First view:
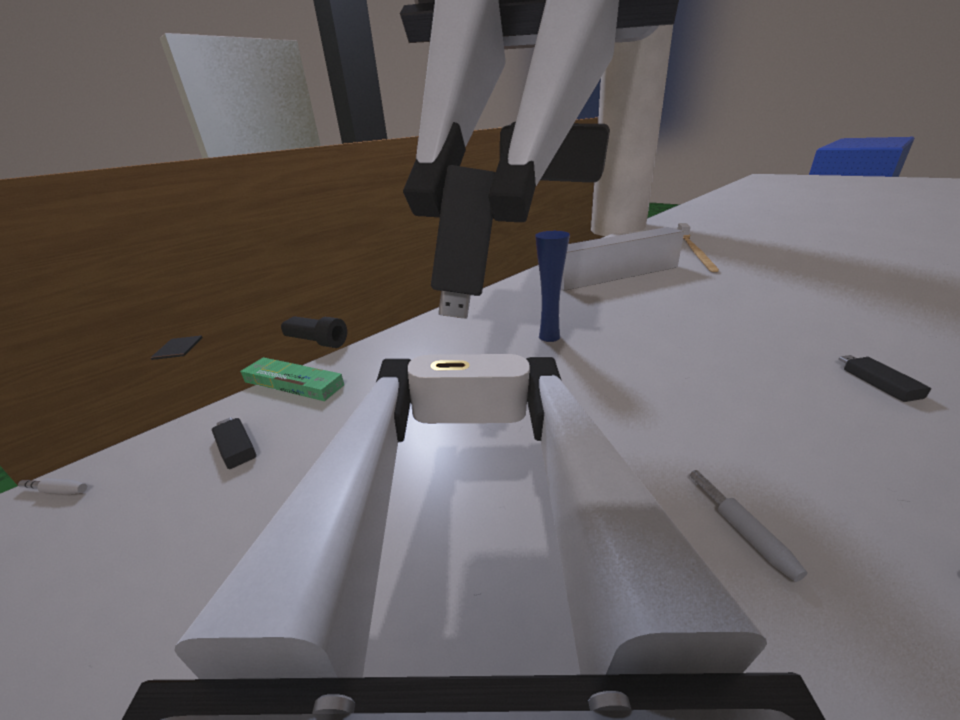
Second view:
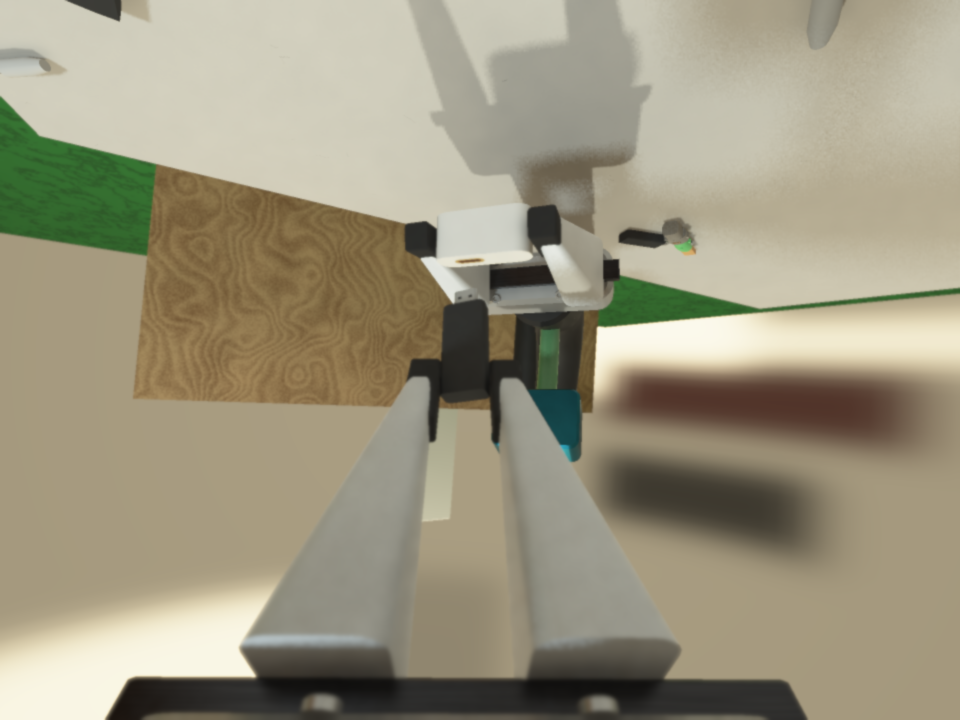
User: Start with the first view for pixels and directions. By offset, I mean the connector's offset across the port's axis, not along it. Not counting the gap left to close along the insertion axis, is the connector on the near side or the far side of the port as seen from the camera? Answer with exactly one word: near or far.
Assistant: far
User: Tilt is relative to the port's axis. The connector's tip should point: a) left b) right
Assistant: b
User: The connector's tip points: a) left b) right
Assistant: a
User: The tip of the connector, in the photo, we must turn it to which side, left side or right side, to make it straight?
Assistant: right
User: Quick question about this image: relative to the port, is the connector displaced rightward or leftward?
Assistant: It's displaced rightward.
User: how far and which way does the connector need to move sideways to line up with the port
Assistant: 1 mm left
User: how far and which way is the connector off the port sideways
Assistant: 1 mm right
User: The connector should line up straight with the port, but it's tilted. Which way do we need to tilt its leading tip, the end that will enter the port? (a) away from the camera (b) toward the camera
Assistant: a
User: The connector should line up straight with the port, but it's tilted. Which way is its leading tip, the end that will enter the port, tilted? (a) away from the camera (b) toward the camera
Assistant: b
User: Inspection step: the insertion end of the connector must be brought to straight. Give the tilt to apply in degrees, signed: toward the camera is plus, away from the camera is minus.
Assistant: -26°
